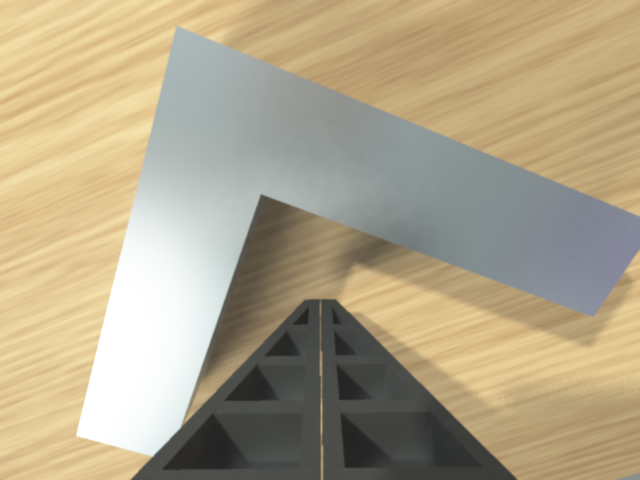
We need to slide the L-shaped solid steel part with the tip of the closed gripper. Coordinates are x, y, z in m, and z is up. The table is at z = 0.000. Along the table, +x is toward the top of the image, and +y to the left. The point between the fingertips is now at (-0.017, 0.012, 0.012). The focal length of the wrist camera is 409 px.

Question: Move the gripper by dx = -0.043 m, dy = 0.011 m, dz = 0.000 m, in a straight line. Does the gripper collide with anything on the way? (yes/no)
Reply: no

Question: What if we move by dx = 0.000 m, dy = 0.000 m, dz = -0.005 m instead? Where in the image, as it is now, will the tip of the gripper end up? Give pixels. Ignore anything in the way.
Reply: (320, 300)

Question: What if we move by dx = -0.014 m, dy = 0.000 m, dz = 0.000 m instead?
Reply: (320, 347)

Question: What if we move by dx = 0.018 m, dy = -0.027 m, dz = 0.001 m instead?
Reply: (411, 256)
